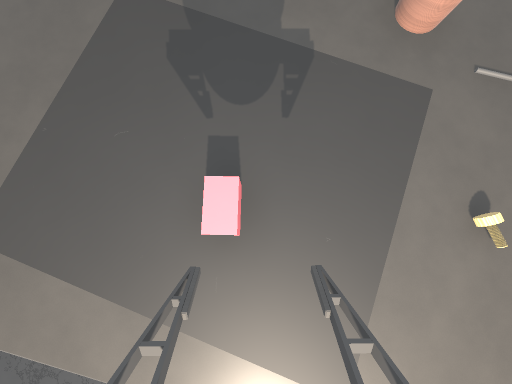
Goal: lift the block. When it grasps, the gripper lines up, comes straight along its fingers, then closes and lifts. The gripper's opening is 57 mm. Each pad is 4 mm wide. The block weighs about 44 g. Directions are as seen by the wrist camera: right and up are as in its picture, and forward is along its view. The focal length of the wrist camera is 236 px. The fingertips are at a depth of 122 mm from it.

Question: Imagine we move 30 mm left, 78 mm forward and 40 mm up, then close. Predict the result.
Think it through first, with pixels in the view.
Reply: Open fingertips: (187, 192) and (254, 191)
Their height above the table: 27 mm
Way in: clear.
The fingers overlap it by 13 mm from their tips.
Width at the pads: 27 mm
Once gripped, the pads press on it head-on.
Weight: about 44 g
Center of mass: (223, 207)
The pads can hold that.
Answer: It's held firmly, and lifts cleanly.

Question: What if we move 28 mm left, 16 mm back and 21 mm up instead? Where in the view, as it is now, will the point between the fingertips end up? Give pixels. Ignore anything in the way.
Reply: (194, 234)

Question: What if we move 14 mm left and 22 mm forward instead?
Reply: (233, 257)

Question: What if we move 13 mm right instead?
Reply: (280, 269)

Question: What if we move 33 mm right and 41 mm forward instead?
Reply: (303, 249)

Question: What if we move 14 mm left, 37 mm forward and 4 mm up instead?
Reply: (234, 244)

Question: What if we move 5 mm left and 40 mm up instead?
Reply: (246, 192)

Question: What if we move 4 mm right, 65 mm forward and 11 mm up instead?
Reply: (261, 228)
